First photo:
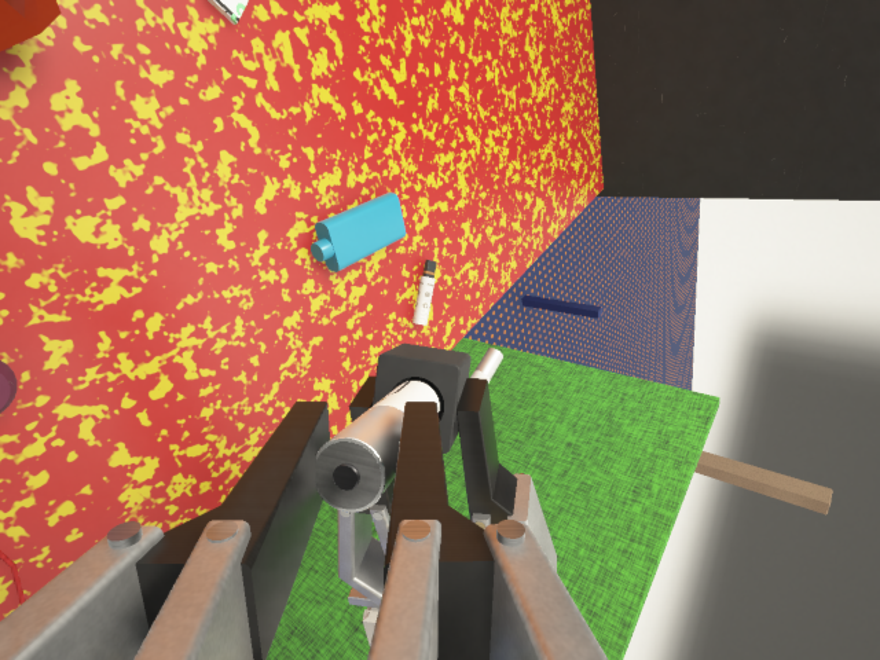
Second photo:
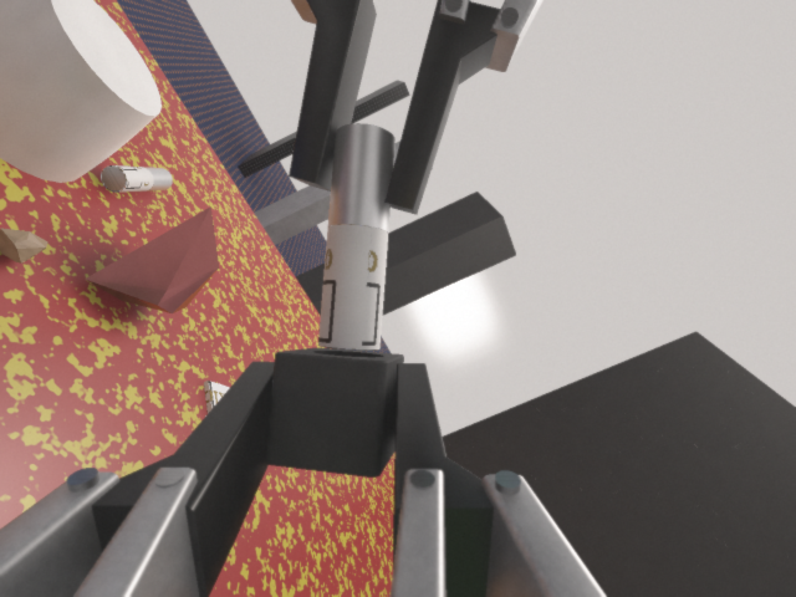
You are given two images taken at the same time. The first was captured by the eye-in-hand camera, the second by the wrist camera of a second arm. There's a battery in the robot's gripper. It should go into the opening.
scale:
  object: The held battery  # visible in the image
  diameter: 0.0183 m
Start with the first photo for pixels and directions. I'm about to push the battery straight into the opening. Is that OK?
Yes. It's lined up and straight, so guide it straight in.
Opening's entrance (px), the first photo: x=416, y=405
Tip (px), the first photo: x=414, y=405
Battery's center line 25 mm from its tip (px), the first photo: x=395, y=425
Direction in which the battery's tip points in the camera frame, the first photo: [0.17, -0.10, 0.98]
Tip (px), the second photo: x=349, y=348
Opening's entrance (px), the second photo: x=348, y=353
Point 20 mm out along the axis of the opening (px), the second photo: x=353, y=286
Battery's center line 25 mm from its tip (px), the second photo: x=355, y=265
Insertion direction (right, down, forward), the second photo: [-0.07, 1.00, -0.06]
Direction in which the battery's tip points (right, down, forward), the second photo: [-0.07, 1.00, -0.06]
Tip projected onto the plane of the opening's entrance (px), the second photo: x=348, y=353
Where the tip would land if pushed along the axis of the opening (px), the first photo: x=415, y=404
